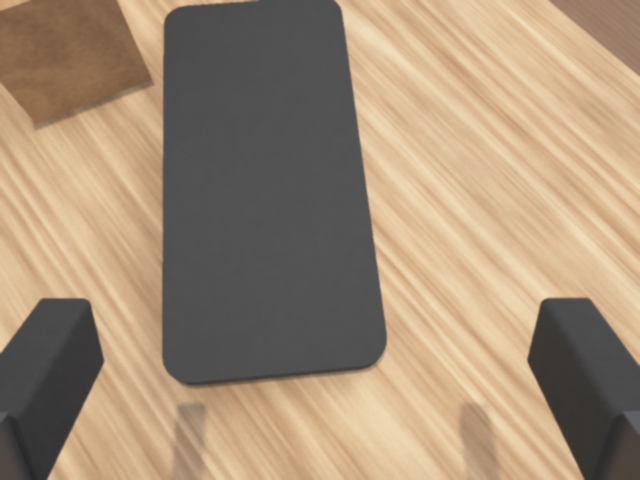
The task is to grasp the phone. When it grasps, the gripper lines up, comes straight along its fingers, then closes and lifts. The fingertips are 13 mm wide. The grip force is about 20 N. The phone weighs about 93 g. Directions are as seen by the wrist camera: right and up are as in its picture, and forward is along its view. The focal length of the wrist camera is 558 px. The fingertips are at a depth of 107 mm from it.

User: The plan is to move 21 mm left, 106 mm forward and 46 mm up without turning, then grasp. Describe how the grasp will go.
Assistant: It's held firmly, and lifts cleanly.

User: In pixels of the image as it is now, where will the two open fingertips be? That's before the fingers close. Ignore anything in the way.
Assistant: [155, 165] and [372, 165]

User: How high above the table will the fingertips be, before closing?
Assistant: 10 mm

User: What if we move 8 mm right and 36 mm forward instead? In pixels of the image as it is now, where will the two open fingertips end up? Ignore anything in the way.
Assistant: [185, 308] and [509, 308]

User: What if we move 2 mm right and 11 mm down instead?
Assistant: [111, 389] and [545, 388]

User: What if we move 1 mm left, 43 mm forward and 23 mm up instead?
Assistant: [158, 219] and [466, 219]

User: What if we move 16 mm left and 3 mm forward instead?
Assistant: [21, 329] and [444, 328]

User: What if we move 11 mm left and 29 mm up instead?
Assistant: [43, 177] and [477, 178]

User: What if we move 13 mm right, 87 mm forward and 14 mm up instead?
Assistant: [236, 250] and [474, 250]

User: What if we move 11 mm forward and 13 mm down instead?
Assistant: [119, 382] and [512, 381]
